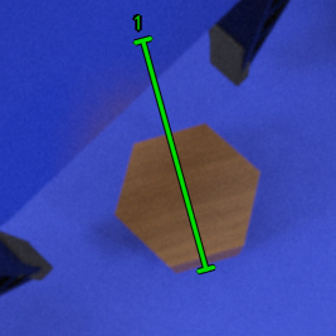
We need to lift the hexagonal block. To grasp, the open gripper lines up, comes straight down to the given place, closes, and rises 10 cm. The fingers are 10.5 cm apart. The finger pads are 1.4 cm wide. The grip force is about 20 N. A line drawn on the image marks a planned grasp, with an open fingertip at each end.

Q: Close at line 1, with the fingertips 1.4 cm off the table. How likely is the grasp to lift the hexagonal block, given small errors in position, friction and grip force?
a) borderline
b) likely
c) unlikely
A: b
